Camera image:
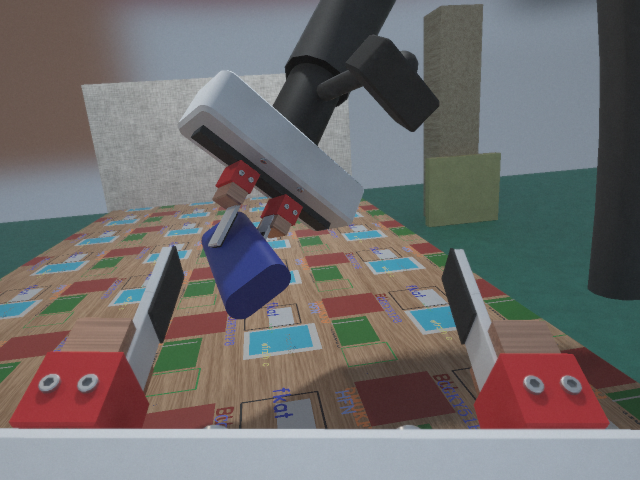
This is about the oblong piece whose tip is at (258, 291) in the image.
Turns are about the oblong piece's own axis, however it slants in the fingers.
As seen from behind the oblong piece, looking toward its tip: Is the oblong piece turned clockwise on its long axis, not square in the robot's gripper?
No
